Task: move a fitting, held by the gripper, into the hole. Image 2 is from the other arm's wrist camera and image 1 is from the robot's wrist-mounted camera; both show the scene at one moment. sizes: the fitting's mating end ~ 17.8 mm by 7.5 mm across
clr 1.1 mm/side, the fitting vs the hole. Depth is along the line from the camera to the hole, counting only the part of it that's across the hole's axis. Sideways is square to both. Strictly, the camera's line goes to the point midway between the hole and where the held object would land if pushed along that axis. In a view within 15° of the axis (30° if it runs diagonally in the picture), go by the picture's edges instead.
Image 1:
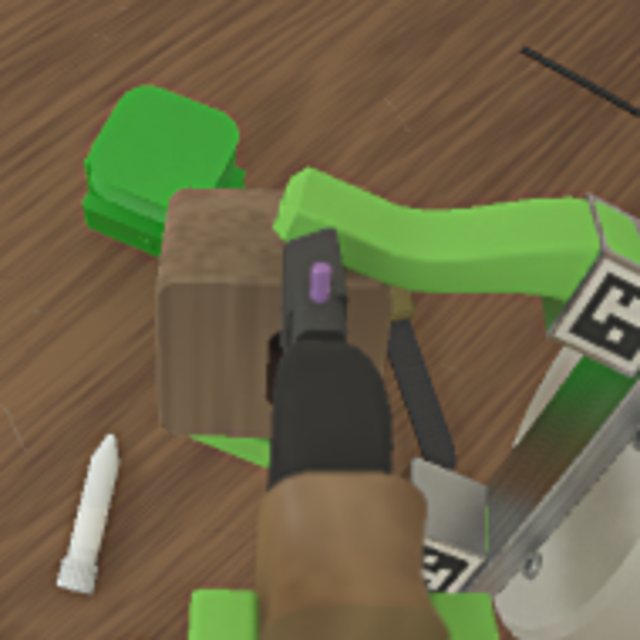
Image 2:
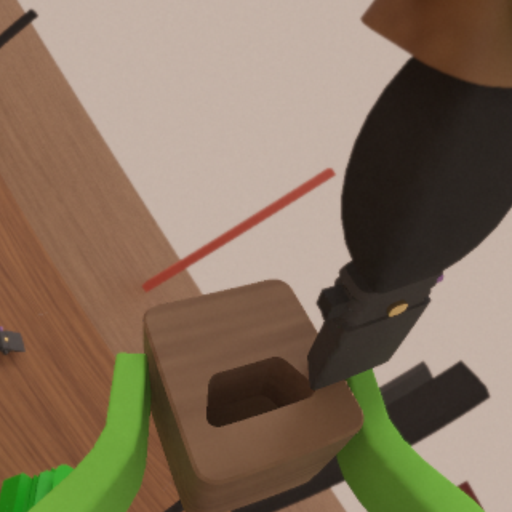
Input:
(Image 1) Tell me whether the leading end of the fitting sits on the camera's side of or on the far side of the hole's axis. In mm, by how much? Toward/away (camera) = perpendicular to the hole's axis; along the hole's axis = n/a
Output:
Camera's side, 17.4 mm
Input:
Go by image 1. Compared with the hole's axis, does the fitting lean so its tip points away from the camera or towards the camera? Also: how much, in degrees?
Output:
0°
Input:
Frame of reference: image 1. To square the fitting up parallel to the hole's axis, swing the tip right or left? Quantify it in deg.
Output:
0°
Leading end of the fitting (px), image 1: [307, 276]
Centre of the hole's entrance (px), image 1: [297, 370]
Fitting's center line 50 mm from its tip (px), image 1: [328, 522]
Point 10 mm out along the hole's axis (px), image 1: [299, 411]
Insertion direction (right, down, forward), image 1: [0.05, -0.58, 0.81]
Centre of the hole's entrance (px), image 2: [256, 388]
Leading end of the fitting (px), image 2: [342, 360]
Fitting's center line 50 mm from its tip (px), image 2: [465, 120]
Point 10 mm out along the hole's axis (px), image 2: [267, 358]
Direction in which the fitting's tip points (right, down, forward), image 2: [-0.06, 0.73, 0.68]
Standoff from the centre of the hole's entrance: 0.2 mm
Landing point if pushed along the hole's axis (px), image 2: [342, 361]
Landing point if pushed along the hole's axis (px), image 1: [307, 275]
